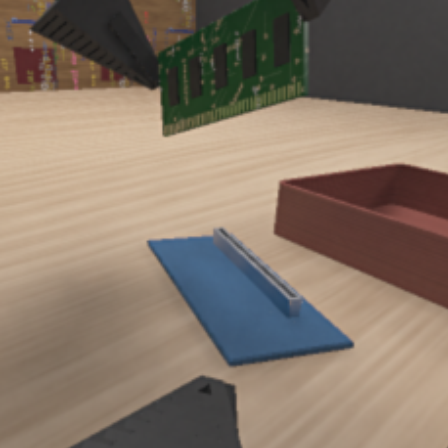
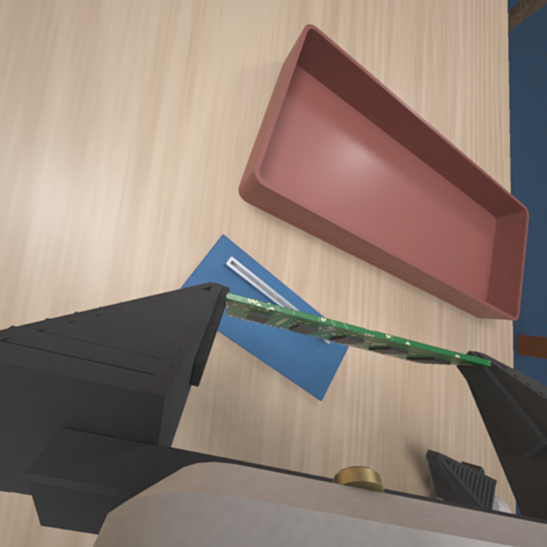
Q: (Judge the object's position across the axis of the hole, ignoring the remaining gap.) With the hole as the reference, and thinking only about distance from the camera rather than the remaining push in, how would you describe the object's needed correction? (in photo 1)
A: Further from the camera
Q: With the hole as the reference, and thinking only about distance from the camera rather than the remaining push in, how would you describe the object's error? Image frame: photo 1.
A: Closer to the camera than the target
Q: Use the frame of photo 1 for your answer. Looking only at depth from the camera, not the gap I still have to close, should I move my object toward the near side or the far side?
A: Toward the far side.
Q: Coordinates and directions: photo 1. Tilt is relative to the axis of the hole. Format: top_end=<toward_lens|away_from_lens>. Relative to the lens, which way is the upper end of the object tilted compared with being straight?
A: top_end=away_from_lens
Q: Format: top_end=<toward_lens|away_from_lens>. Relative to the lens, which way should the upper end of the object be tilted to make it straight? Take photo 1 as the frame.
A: top_end=toward_lens
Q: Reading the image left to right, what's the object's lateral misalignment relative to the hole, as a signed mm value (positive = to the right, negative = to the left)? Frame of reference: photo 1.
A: -14 mm
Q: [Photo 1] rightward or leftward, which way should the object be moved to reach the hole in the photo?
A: rightward
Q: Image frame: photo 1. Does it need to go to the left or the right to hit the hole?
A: right
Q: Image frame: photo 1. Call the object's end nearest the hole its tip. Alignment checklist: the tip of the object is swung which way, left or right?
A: right
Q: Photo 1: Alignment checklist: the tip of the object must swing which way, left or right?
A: left
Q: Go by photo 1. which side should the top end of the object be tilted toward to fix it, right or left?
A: right
